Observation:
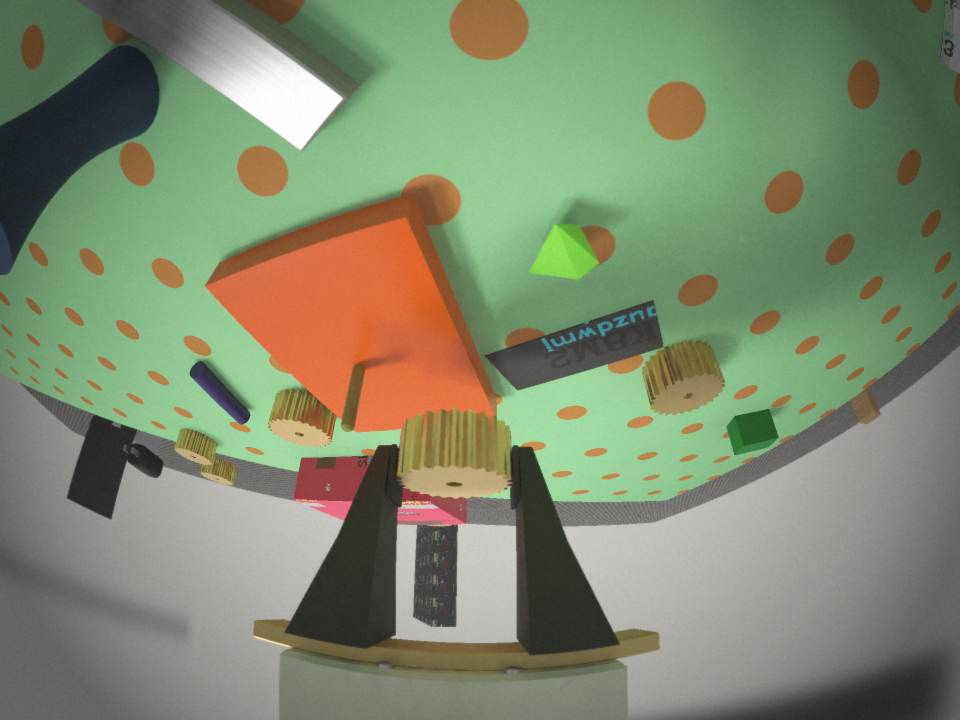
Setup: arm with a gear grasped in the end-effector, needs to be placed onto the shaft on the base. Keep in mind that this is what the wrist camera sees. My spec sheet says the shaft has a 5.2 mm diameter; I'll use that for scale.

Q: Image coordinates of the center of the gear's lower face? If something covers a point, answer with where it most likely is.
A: (455,433)
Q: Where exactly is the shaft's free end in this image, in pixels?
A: (346,430)
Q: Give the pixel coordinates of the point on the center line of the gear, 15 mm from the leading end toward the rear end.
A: (454,475)
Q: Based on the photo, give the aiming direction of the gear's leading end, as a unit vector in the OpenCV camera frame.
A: [0.00, -0.82, 0.58]
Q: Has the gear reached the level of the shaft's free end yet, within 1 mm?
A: Yes
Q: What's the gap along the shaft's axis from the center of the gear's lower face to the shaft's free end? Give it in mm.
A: 0.2 mm
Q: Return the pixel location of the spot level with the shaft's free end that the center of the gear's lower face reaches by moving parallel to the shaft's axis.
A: (455,433)
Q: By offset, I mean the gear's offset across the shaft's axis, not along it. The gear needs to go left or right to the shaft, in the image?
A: Left
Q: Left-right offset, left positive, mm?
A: -38.3 mm
